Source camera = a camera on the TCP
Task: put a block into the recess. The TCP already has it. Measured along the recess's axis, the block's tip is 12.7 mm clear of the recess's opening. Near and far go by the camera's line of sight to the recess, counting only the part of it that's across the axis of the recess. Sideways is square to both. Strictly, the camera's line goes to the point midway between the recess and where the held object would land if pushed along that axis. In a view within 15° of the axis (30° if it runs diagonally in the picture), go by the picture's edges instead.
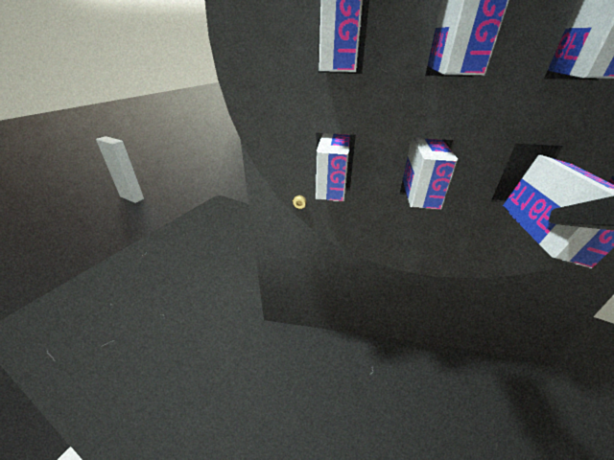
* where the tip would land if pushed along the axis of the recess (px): (518, 172)

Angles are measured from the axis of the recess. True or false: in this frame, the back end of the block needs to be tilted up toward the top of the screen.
False
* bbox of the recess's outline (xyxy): [490, 143, 563, 204]

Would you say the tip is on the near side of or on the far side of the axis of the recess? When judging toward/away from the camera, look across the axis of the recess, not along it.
near side

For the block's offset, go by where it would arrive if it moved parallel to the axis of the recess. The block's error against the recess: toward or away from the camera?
Toward
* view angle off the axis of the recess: 37°
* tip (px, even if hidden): (534, 185)
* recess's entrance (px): (524, 175)

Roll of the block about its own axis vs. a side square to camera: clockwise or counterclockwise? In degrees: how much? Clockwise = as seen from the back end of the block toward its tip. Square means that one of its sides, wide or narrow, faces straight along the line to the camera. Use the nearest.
17° counterclockwise
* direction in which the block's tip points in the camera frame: [0.15, -0.50, 0.85]

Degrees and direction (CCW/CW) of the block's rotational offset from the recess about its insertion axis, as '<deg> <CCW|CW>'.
13 CW

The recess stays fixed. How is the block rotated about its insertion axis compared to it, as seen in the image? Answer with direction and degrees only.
clockwise 13 degrees
